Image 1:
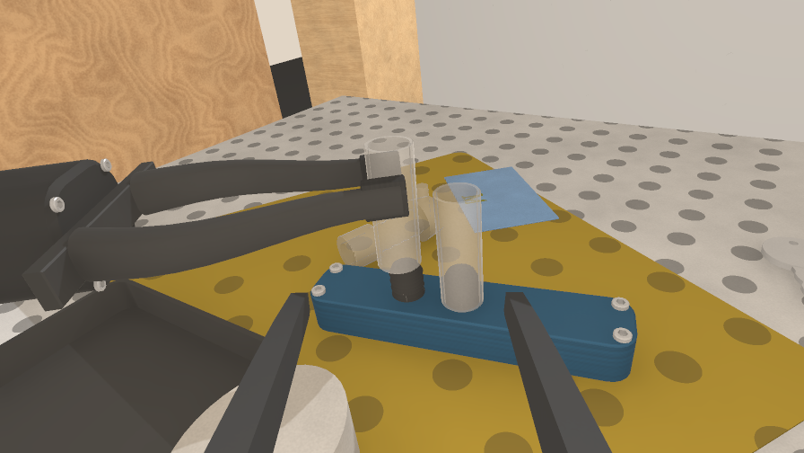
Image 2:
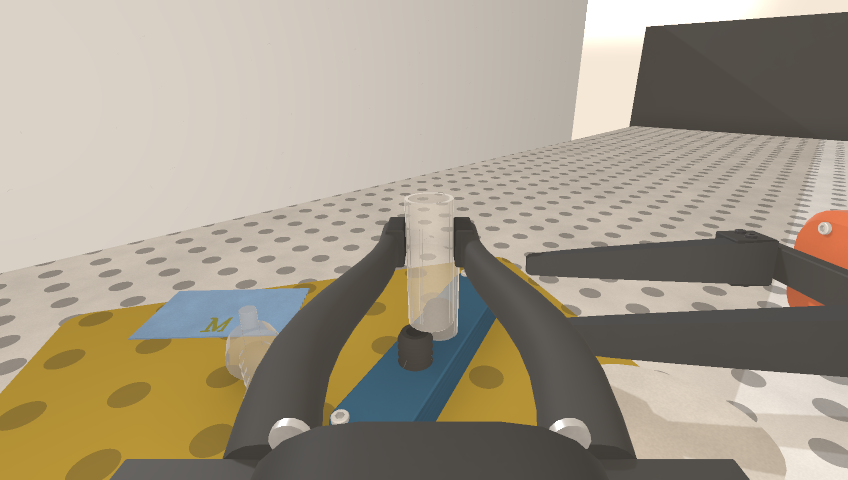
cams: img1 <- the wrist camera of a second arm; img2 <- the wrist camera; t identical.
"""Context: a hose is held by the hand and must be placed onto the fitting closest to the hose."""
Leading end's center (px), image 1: (399, 261)
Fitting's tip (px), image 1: (405, 265)
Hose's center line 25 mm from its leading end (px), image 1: (394, 208)
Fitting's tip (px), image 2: (415, 331)
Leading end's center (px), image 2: (431, 320)
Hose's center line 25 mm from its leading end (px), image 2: (430, 264)
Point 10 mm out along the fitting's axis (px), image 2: (414, 310)
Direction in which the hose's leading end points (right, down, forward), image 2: [0.02, 0.94, 0.33]
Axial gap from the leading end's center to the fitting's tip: 0.0067 m
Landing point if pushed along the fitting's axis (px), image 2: (431, 334)
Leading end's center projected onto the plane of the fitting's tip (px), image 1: (401, 274)
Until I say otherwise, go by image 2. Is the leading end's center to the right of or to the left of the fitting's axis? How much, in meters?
0.0067 m right
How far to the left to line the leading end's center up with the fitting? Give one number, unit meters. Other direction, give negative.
+0.0067
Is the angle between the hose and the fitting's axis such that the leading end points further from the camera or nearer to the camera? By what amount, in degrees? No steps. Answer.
2° nearer
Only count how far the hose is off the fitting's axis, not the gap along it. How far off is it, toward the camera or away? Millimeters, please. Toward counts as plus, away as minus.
+2.5 mm
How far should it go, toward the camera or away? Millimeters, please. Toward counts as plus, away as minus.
-2.5 mm
